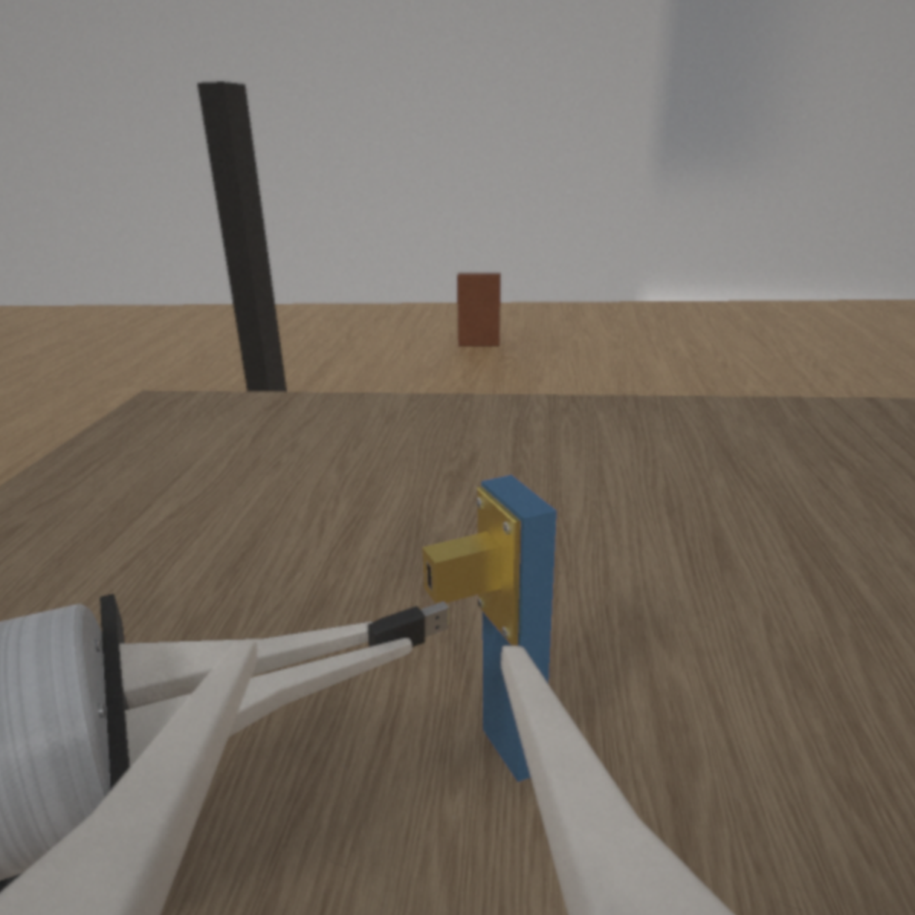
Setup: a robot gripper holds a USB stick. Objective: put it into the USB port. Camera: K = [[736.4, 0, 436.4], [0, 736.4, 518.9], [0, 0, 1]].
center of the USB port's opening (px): x=429, y=576
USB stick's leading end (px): x=446, y=615
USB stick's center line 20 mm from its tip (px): x=404, y=630
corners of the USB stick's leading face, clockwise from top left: x=443, y=601, x=449, y=607, x=448, y=629, x=443, y=622
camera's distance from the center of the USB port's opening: 33.8 cm
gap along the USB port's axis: 4.7 mm
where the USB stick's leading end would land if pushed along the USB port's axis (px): x=456, y=612
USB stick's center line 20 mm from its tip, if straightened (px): x=402, y=627
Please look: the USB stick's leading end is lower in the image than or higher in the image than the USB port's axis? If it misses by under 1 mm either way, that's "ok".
lower
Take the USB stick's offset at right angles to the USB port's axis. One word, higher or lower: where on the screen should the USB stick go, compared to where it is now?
higher
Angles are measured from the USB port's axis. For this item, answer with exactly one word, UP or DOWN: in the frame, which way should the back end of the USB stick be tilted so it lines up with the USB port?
UP
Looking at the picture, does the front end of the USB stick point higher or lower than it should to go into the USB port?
higher
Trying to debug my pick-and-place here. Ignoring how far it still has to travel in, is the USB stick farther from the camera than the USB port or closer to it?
Closer
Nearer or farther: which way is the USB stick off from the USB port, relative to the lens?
Nearer
